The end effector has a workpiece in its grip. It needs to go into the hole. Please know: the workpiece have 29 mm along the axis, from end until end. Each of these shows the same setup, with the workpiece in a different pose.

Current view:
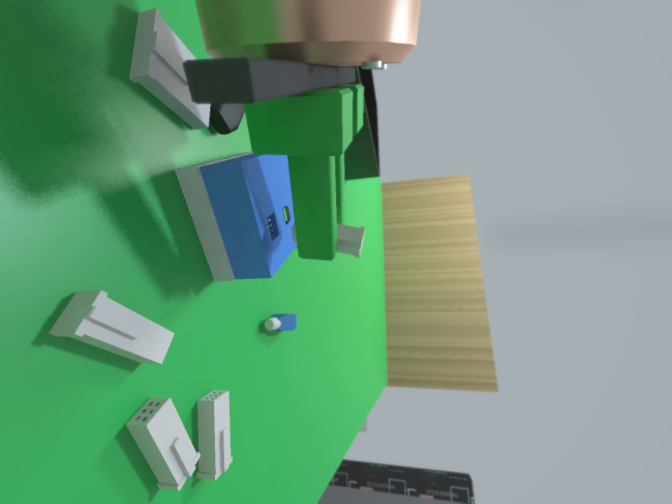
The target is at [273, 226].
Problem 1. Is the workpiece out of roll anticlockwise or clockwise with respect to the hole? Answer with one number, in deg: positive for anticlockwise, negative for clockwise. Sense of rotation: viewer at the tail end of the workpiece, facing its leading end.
31

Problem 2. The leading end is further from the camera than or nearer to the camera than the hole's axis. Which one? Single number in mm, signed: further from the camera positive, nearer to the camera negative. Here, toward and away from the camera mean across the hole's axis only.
0.5

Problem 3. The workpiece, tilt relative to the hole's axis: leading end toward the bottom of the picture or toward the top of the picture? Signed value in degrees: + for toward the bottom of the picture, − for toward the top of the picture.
-15

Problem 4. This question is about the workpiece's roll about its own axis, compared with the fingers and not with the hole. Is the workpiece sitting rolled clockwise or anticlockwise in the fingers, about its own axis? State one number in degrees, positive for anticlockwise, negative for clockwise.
25

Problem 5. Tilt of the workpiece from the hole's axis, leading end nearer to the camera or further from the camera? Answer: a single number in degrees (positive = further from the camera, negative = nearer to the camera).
-5

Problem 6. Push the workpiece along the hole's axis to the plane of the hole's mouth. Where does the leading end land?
[274, 231]

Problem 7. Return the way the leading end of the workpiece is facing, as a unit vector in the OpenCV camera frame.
[-0.97, -0.20, 0.11]

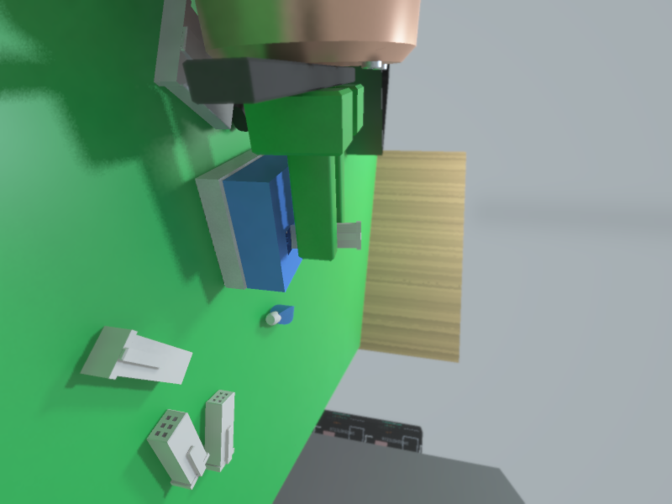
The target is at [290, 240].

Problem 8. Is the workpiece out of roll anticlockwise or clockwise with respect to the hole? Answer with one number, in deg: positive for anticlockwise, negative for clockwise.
-21

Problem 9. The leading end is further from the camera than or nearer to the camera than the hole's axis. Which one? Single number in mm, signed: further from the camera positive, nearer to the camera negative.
0.4

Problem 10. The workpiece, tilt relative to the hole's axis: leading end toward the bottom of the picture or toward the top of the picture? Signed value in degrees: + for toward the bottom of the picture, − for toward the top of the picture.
5

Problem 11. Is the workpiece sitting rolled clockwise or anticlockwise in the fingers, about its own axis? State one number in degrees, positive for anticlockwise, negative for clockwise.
-21

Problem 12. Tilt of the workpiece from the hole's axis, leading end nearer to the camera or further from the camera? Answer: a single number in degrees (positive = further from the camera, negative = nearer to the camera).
-5

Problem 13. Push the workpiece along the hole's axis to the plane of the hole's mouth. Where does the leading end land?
[290, 235]

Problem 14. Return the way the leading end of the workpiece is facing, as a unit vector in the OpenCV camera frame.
[-1.00, 0.01, 0.08]

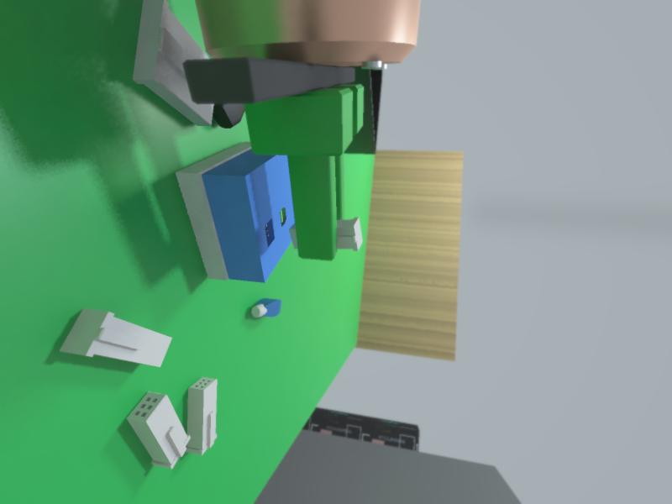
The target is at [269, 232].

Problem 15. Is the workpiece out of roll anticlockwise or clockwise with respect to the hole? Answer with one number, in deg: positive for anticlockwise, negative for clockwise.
0

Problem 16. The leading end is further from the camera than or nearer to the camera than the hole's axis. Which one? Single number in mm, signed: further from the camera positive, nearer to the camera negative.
1.3

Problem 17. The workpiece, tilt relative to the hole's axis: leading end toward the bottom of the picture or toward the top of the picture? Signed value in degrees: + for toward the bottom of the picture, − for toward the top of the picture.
5

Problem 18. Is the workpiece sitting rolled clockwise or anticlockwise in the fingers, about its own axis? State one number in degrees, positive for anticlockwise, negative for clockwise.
-1

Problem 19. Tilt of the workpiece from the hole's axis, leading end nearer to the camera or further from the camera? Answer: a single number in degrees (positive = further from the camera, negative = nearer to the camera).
11

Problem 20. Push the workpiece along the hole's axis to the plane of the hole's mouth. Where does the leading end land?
[271, 233]

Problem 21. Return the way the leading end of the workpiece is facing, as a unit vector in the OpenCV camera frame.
[-0.94, 0.00, 0.35]

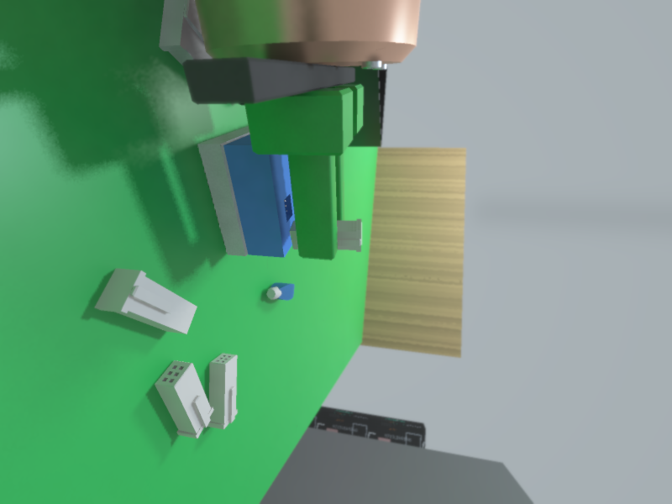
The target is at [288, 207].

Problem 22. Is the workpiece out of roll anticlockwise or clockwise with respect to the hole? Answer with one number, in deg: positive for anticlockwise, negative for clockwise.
9

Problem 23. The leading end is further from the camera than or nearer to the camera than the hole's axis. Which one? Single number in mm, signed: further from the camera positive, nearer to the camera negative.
-5.5

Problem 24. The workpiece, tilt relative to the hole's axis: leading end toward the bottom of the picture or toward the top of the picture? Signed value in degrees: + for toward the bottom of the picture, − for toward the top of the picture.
3

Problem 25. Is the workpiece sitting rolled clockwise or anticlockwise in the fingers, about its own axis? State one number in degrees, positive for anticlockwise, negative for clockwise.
9

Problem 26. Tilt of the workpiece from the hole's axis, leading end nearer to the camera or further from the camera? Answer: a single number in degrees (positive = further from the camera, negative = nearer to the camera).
-4

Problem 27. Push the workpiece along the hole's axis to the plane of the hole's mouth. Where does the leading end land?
[283, 234]

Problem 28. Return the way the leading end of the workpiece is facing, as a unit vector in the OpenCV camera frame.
[-0.99, -0.01, 0.11]

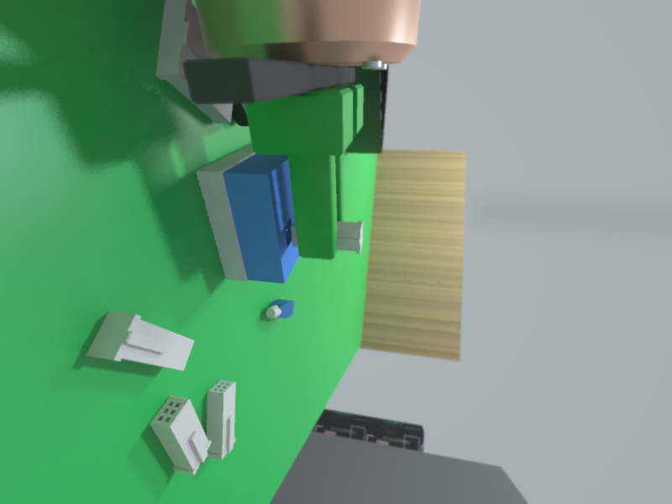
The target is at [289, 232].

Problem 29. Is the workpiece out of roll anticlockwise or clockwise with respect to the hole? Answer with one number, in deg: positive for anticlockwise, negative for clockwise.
0

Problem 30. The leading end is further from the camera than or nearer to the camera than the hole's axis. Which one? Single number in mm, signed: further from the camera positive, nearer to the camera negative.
0.0

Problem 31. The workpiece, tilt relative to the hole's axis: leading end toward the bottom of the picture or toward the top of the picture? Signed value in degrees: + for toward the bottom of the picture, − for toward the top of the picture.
0

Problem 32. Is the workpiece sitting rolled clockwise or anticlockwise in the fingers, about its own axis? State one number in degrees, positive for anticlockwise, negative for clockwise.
0

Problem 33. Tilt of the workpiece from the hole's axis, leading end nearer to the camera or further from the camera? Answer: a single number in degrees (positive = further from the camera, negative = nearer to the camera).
0

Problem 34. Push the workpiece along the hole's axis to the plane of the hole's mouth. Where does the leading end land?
[289, 232]

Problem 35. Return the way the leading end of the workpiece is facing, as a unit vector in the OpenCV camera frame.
[-0.98, -0.07, 0.17]

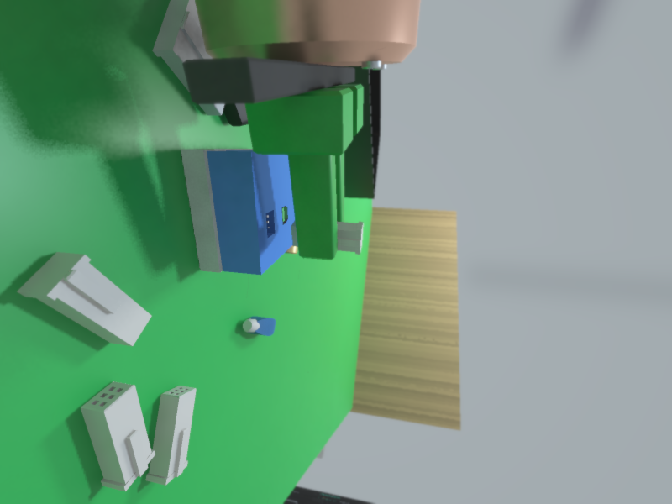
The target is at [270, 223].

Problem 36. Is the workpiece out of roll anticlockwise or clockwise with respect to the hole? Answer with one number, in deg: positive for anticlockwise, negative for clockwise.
12

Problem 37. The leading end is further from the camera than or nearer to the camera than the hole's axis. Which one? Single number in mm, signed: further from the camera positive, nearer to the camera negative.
2.9

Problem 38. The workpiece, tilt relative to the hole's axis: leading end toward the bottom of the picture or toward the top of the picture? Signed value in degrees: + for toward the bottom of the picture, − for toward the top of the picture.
-1

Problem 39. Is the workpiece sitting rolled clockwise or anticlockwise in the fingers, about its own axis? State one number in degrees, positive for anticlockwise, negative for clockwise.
0

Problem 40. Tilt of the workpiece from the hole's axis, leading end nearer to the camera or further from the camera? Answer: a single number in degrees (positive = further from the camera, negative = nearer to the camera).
-2

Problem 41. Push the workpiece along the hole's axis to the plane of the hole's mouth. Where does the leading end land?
[272, 230]

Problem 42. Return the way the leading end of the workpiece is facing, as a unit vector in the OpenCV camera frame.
[-0.99, -0.09, 0.14]
